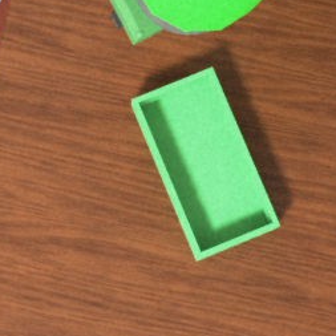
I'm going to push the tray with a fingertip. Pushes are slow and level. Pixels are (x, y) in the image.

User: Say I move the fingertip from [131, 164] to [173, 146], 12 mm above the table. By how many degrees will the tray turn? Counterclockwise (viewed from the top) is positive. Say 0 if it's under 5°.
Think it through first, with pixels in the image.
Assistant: In the image, it goes mostly right.
The center of mass is at [204, 165].
The push's line passes above the center of mass.
Pushing right, above the center of mass, turns it clockwise.
Answer: -12
